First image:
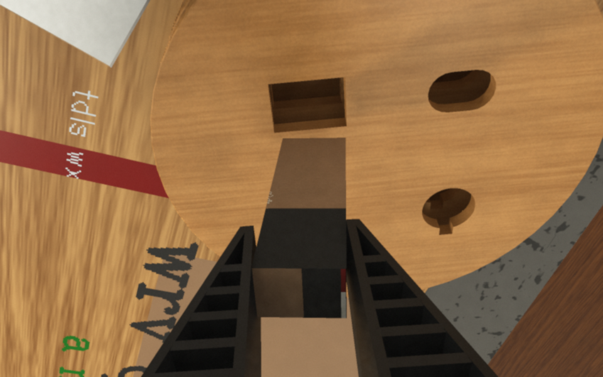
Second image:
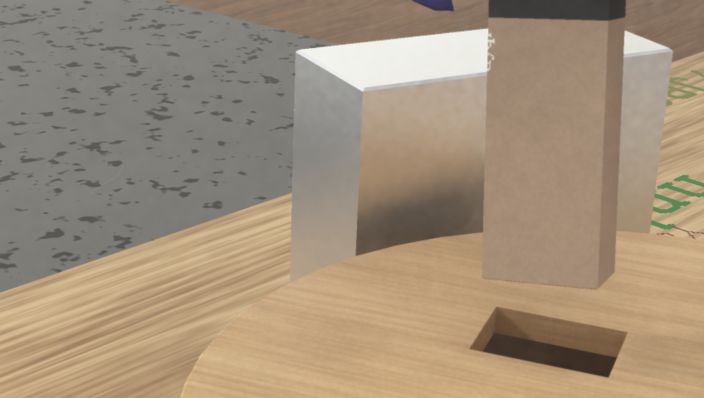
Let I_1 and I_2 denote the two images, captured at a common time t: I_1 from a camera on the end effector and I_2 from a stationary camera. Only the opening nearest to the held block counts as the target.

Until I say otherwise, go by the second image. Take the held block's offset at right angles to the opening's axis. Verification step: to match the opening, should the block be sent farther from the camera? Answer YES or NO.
YES

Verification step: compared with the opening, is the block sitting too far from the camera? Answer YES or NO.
NO

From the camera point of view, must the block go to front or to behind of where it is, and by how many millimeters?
To behind, 8.6 mm

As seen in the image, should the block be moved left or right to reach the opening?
Right

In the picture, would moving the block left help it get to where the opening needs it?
No

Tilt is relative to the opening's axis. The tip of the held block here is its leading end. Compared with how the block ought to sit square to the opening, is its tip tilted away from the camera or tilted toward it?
Toward it

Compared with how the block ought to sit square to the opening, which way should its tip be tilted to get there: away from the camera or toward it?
Away from the camera

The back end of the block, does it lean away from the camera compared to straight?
Yes

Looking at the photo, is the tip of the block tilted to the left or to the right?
To the right.

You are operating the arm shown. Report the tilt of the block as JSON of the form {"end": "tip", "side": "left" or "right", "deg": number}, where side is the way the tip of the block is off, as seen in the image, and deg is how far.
{"end": "tip", "side": "right", "deg": 3.8}

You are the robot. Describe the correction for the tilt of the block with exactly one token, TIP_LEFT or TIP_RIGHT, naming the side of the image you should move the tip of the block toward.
TIP_LEFT
